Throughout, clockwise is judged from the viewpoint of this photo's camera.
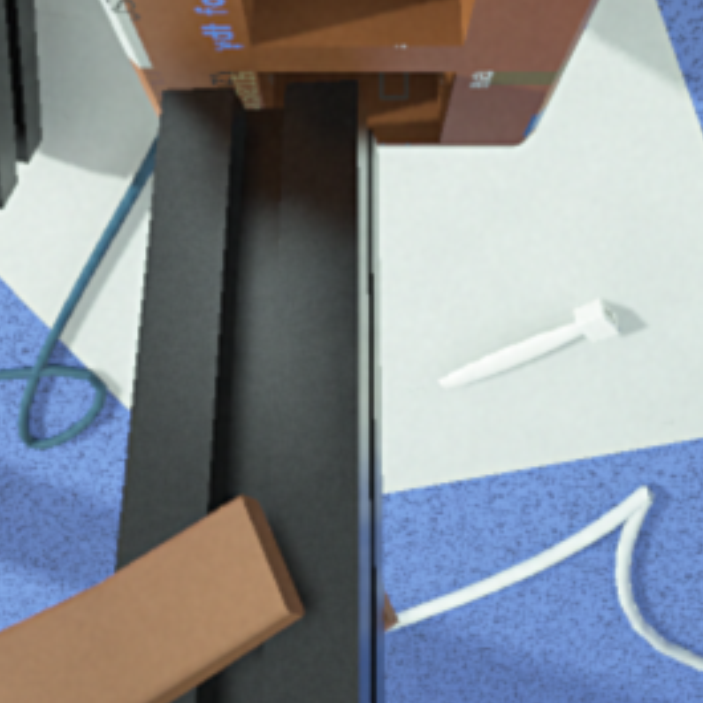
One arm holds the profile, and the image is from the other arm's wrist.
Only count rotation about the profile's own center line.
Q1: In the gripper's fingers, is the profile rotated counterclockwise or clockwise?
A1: Clockwise
